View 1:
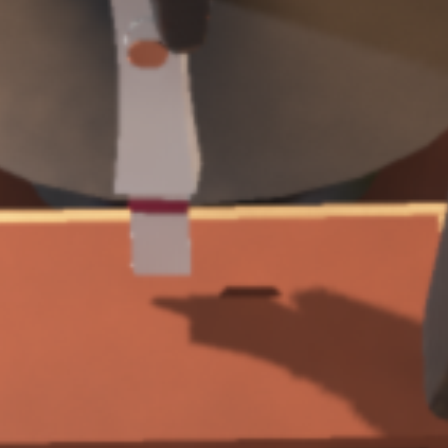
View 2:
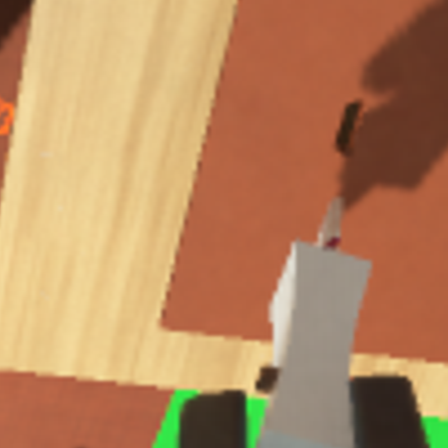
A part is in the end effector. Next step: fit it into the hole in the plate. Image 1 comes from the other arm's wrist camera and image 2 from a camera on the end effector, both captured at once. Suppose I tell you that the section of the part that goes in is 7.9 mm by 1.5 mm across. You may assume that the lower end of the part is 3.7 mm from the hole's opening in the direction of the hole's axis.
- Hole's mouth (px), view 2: (349, 127)
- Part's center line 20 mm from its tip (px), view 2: (317, 312)

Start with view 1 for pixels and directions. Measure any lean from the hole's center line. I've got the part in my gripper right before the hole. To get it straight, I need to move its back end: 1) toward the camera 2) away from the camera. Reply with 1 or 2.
1

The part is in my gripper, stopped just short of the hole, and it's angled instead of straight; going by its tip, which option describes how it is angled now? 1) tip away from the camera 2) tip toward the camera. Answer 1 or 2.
2
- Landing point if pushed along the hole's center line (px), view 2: (328, 202)
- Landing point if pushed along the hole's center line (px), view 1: (163, 293)
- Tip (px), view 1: (162, 272)
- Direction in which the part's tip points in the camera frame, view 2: [-0.01, -0.54, 0.84]
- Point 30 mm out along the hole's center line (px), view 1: (247, 105)
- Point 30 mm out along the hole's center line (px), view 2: (372, 272)
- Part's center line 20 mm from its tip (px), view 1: (156, 137)

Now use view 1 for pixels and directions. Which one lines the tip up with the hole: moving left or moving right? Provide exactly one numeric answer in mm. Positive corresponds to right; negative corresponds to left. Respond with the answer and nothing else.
12

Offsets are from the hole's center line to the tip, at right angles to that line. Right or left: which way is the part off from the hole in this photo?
It's off to the left.
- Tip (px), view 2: (330, 218)
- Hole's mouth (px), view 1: (250, 291)
